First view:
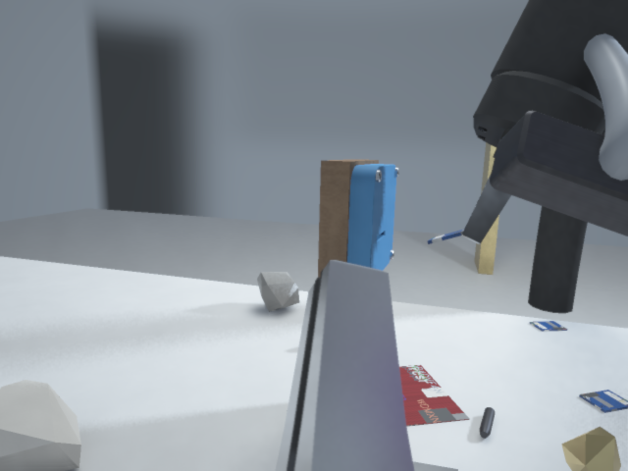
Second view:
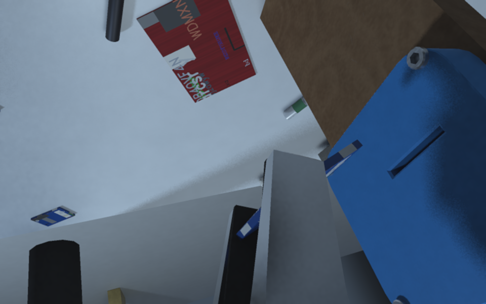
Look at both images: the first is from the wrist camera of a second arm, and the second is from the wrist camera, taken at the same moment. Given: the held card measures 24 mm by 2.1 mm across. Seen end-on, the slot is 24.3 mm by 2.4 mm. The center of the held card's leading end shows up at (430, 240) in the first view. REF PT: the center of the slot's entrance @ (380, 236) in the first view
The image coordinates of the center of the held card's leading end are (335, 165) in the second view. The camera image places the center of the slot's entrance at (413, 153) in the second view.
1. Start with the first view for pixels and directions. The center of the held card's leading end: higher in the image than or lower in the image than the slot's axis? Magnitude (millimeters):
Lower, 0.1 mm
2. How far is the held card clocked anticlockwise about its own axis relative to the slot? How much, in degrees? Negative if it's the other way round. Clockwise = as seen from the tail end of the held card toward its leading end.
-5
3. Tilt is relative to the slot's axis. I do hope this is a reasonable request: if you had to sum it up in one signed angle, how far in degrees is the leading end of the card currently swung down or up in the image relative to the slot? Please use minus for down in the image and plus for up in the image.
-21°
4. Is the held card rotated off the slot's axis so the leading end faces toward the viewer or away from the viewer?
Away
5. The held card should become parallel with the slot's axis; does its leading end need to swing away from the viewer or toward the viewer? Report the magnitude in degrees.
Toward, 4°
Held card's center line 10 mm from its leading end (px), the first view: (446, 236)
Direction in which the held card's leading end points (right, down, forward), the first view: [-0.88, 0.27, 0.39]
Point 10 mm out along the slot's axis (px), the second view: (389, 157)
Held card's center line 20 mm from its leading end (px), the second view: (288, 197)
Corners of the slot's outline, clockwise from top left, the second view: (388, 171), (438, 125), (443, 132), (392, 176)
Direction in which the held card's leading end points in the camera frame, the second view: [0.75, -0.39, 0.54]
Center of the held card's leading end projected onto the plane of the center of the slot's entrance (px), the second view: (413, 153)
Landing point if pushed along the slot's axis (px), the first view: (380, 236)
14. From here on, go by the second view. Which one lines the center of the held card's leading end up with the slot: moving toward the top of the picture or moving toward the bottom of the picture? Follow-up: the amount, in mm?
Down, 0.1 mm
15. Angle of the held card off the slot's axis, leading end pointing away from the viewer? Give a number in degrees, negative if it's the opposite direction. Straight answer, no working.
+11
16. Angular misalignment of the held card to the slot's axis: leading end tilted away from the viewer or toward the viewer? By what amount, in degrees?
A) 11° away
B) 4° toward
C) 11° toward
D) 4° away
A
